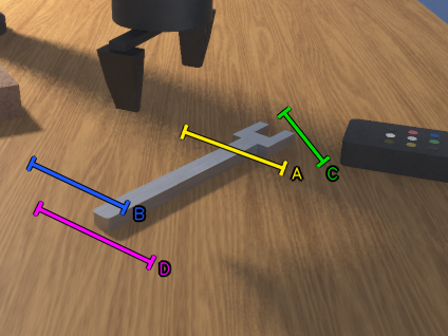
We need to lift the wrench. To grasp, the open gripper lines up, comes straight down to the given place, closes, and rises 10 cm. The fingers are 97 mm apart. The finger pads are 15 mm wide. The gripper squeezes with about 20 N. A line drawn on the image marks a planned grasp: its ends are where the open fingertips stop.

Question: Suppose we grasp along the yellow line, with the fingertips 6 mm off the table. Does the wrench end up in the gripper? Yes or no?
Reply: Yes
